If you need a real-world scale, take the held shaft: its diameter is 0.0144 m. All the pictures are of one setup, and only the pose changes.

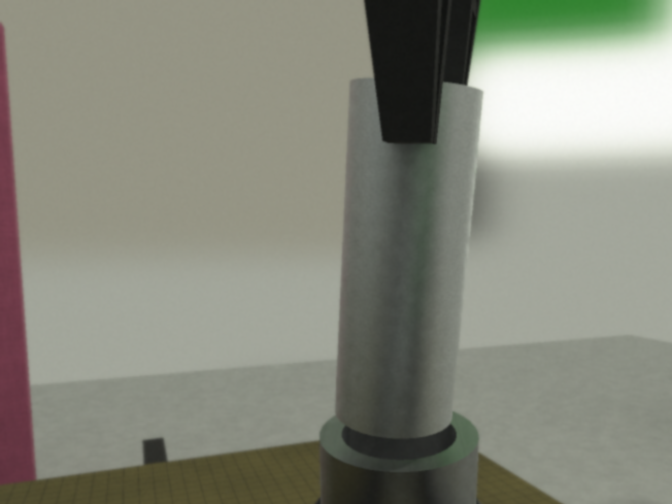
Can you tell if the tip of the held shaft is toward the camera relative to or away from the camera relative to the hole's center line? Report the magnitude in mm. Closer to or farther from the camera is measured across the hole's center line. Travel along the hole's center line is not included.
toward, 2.8 mm
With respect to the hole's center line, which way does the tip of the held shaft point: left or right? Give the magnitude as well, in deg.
left, 3 degrees
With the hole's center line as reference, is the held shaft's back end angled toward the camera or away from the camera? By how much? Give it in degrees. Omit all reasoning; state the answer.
toward, 1 degree
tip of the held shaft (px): x=393, y=411
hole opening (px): x=399, y=432
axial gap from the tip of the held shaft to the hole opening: 4.1 mm

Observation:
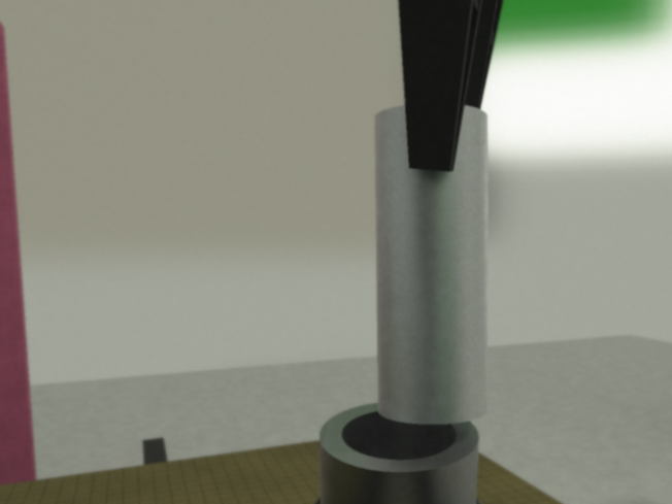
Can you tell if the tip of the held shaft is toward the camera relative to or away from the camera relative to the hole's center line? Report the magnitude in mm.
away, 2.5 mm
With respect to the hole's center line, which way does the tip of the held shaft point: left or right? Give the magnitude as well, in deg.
right, 2 degrees
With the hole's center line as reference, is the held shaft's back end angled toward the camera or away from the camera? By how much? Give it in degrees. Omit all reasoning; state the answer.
away, 10 degrees
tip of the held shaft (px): x=432, y=409
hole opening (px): x=399, y=432
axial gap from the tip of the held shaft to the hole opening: 2.1 mm

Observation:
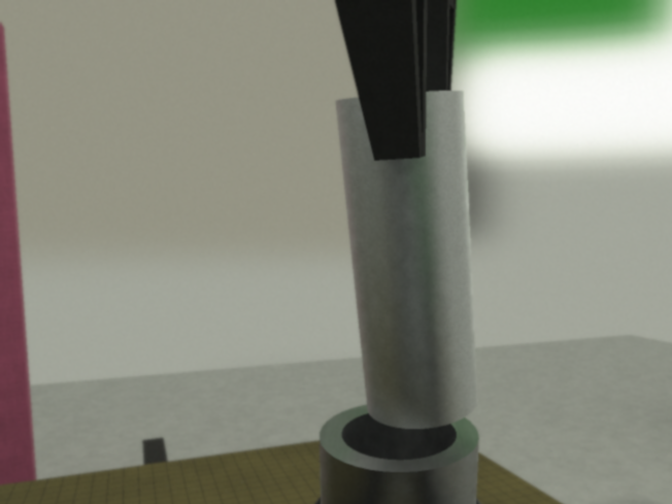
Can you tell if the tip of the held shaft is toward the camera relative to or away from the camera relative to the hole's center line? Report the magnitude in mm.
away, 1.8 mm
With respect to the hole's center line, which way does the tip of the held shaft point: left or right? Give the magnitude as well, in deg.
right, 5 degrees
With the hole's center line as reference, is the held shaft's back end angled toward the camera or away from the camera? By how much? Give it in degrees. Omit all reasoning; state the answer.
toward, 3 degrees
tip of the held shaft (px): x=422, y=402
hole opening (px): x=399, y=432
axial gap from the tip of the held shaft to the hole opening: 3.5 mm

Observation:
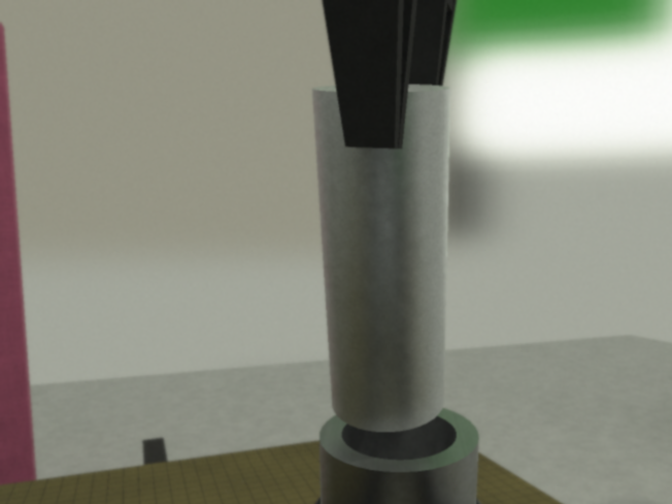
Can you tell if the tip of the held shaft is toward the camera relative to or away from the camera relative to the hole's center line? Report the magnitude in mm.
away, 0.8 mm
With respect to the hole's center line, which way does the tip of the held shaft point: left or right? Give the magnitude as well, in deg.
right, 1 degree
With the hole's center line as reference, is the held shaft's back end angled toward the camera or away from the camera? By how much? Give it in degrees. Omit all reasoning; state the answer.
toward, 9 degrees
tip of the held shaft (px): x=388, y=399
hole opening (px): x=399, y=432
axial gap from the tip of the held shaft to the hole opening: 4.1 mm

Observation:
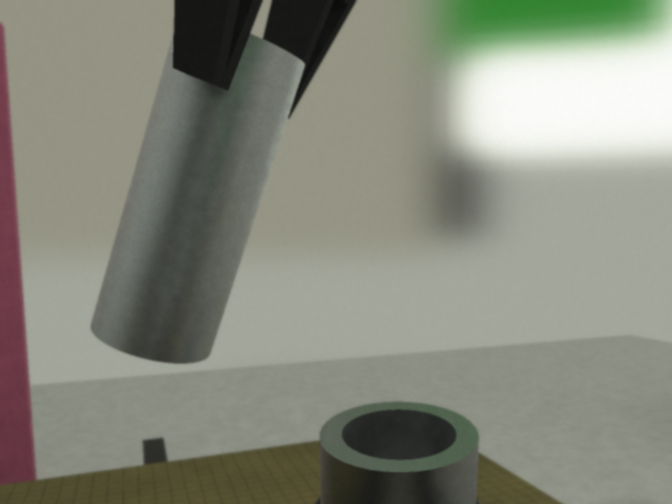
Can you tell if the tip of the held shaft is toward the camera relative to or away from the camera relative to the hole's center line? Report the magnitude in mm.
away, 8.1 mm
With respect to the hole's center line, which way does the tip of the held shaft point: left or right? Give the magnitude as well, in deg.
left, 20 degrees
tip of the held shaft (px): x=153, y=338
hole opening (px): x=399, y=432
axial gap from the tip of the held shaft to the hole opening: 11.8 mm

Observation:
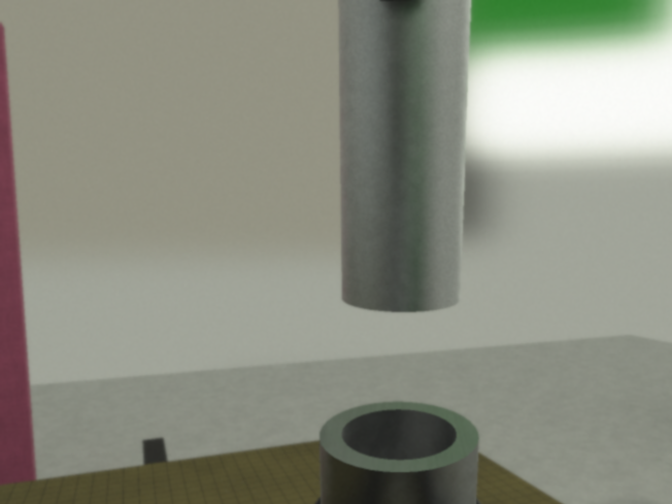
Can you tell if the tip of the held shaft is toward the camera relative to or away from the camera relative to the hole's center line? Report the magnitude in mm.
0.0 mm
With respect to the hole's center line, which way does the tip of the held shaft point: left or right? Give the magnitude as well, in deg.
0 degrees
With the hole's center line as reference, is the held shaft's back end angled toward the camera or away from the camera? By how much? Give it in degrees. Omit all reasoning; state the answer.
0 degrees
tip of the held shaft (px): x=400, y=297
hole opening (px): x=399, y=432
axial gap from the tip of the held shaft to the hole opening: 17.8 mm
